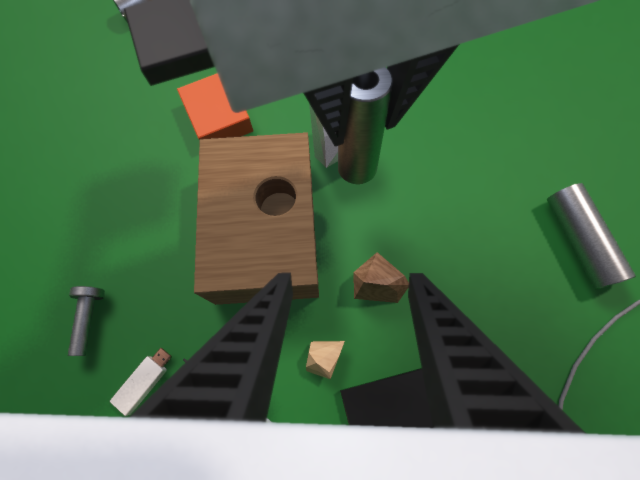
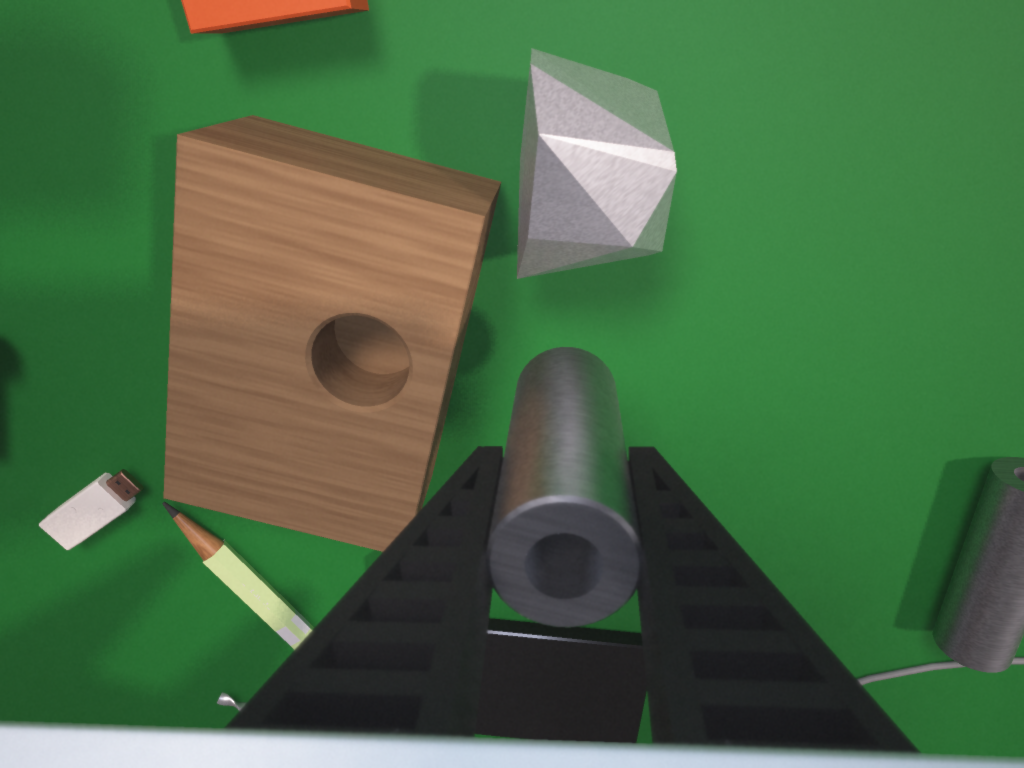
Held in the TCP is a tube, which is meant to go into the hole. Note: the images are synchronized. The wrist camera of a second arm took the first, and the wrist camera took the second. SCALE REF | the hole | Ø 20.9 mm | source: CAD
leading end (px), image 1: (357, 167)
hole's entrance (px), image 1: (275, 196)
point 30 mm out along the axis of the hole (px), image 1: (266, 166)
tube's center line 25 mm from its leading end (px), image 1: (360, 135)
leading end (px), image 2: (565, 394)
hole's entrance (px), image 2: (359, 364)
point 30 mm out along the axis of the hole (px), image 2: (313, 434)
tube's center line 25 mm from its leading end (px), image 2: (565, 451)
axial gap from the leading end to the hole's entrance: 8.1 mm
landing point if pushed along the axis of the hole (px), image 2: (566, 377)
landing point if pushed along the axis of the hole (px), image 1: (356, 174)
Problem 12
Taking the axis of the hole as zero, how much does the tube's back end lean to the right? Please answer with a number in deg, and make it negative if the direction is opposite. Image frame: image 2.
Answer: -1.2
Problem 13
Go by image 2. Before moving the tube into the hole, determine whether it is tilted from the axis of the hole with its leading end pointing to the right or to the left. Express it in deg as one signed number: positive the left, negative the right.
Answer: -1.2
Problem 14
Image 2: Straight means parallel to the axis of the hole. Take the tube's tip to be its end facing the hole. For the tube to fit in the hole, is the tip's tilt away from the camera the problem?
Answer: Yes
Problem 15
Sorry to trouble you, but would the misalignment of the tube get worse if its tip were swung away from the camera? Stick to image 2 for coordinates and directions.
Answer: Yes
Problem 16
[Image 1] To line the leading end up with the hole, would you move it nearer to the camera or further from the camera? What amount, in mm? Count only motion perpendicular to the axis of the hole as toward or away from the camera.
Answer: 9.2 mm nearer
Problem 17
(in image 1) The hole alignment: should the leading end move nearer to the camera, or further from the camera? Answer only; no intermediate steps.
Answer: nearer
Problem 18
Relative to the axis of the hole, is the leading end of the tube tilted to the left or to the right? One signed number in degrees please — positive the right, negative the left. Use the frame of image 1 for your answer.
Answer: +0.9
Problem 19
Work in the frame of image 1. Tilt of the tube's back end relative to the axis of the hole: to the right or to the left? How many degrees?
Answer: 0.9° left
